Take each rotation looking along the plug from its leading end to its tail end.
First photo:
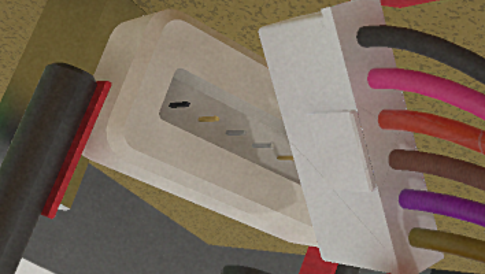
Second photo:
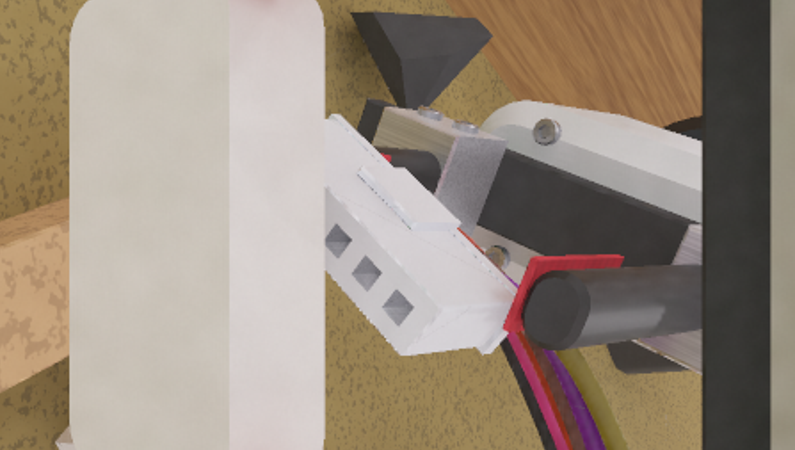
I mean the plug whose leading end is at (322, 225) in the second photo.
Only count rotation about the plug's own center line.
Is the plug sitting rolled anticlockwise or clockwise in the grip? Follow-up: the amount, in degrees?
clockwise, 18°
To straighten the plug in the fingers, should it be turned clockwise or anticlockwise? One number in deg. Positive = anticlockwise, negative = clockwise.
18
